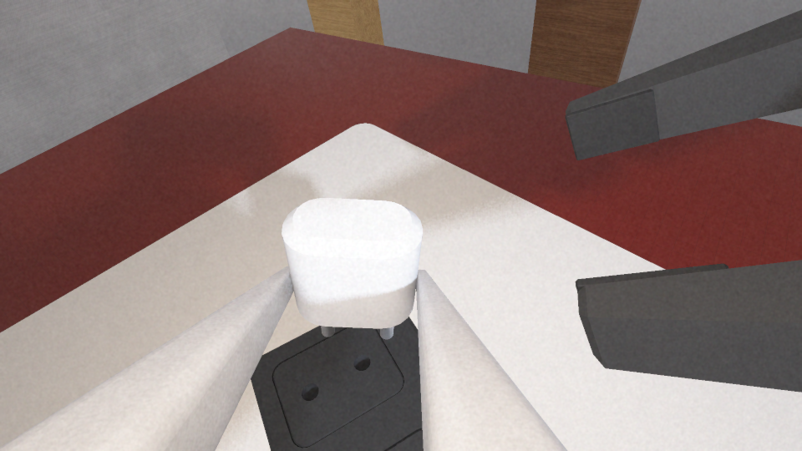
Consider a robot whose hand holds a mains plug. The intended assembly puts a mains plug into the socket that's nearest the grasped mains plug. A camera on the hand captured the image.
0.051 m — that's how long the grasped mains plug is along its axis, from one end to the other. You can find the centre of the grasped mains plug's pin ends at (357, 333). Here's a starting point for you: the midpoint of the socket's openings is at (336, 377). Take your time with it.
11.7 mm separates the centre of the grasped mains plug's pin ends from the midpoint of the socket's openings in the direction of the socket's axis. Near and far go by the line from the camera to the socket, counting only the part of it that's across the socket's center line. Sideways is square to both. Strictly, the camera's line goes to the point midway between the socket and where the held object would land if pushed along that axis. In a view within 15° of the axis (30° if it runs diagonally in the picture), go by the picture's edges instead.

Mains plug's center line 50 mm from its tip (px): (353, 220)
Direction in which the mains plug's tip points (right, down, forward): [-0.06, 0.73, 0.68]
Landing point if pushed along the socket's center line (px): (363, 350)
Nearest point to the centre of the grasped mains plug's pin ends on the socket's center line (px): (328, 361)
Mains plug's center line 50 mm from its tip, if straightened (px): (317, 228)

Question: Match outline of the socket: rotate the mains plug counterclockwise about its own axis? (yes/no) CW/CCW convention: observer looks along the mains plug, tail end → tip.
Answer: Yes

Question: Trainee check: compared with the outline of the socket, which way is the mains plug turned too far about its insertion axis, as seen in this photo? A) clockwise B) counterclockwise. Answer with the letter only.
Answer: A

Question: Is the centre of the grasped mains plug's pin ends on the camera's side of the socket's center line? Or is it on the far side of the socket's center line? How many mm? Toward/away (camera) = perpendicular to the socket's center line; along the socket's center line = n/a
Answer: Far side, 4.2 mm

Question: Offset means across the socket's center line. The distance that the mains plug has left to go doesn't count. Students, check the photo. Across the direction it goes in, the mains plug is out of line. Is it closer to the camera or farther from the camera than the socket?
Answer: Farther

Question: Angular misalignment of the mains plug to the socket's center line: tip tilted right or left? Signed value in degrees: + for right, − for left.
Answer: -10

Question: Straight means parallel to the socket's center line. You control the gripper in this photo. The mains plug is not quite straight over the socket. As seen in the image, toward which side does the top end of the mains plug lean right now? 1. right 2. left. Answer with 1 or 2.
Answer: 1

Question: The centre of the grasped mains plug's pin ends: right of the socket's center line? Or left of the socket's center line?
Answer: Right

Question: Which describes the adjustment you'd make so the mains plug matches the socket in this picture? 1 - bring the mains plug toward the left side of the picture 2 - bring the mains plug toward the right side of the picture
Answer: 1

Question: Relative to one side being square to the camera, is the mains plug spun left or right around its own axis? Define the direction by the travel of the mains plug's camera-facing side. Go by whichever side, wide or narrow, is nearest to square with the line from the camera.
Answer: Left
